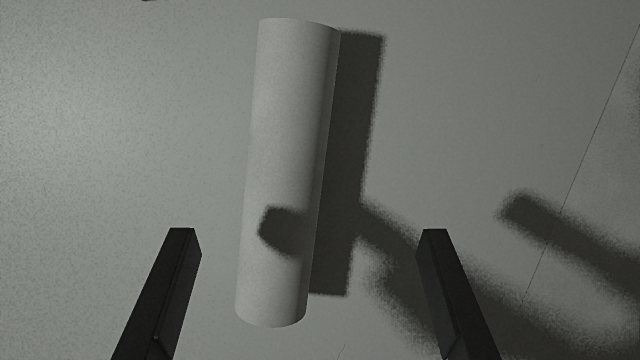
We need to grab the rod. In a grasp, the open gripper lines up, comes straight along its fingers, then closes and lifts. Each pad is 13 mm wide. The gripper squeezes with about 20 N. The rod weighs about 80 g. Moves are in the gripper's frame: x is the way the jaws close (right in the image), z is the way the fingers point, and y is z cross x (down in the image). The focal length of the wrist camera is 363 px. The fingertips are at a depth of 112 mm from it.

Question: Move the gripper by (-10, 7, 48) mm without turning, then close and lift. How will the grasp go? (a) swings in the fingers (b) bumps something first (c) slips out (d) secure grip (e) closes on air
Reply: d

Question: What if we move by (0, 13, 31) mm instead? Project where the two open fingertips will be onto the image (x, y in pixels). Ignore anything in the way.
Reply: (223, 200) and (395, 201)

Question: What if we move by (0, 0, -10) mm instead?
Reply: (190, 269) and (426, 269)

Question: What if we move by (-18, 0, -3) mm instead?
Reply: (137, 249) and (363, 249)
